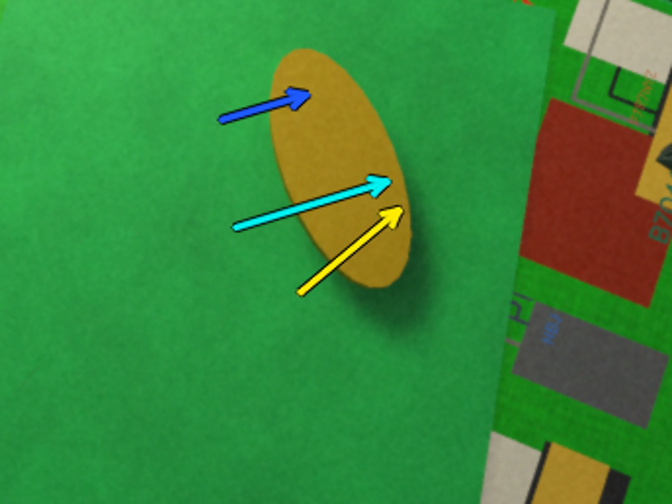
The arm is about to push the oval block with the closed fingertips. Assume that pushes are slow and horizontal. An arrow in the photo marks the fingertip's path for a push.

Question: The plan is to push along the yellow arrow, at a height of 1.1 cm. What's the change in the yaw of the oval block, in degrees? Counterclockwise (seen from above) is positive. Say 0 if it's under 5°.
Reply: 34

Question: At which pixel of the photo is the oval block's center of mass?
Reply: [337, 168]

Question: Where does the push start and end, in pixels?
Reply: From [300, 292] to [399, 210]
